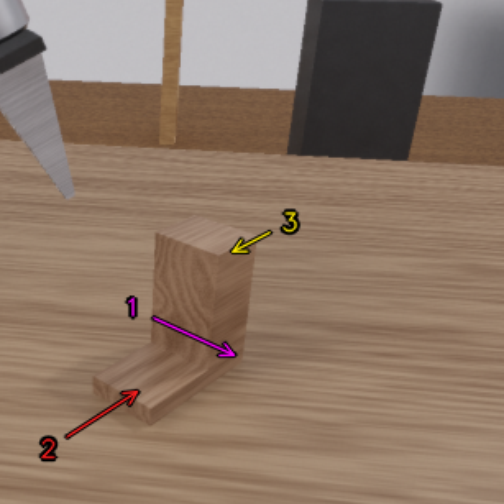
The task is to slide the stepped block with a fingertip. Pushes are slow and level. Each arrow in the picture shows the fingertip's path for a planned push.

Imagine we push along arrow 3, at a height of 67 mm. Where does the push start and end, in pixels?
From [270, 232] to [233, 251]

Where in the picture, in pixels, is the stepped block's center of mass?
[192, 313]

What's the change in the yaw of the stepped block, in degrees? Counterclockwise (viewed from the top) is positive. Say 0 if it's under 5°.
-19
